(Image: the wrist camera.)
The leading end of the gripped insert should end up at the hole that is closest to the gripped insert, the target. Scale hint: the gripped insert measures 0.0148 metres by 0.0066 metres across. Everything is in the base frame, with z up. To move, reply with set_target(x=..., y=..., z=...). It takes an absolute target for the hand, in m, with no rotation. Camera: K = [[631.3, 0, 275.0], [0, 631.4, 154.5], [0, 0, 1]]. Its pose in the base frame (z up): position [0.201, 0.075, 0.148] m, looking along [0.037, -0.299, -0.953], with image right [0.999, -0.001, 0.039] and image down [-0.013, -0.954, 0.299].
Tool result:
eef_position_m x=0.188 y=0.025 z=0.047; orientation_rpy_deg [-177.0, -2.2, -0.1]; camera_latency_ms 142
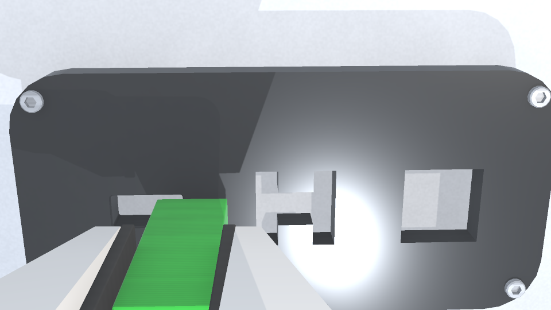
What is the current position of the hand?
x=0.188 y=0.025 z=0.047

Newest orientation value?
[-177.0, -2.2, -0.1]

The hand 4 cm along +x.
set_target(x=0.228, y=0.025, z=0.047)

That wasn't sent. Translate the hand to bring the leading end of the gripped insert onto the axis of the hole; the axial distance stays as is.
set_target(x=0.178, y=0.025, z=0.047)
